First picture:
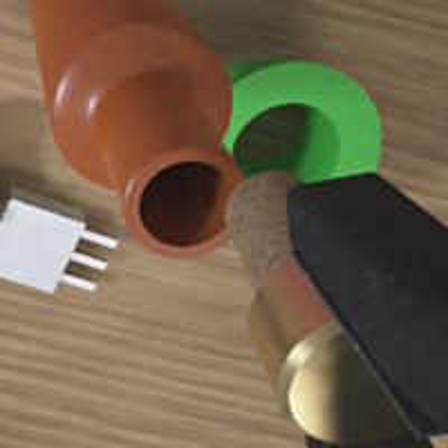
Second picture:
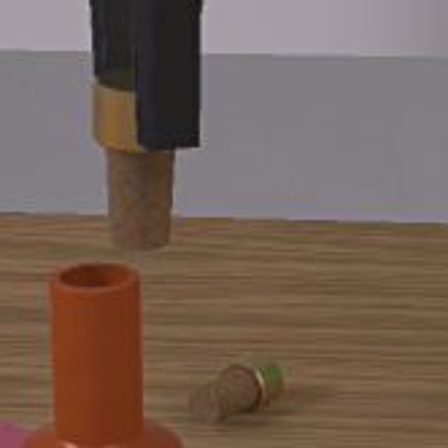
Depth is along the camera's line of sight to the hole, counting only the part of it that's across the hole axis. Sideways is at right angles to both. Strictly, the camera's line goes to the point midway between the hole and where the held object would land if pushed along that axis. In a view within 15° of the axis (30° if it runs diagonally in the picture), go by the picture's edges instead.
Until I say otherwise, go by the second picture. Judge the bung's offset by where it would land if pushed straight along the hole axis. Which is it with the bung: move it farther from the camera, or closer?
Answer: Move it closer to the camera, 3.5 mm.
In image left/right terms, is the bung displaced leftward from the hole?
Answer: No
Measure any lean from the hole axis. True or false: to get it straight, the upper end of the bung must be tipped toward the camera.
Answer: False
